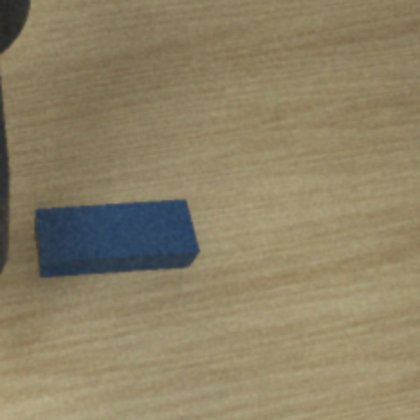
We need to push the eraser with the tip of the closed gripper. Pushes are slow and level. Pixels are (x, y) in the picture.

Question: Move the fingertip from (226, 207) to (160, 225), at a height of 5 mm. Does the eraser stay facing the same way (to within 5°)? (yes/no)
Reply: yes
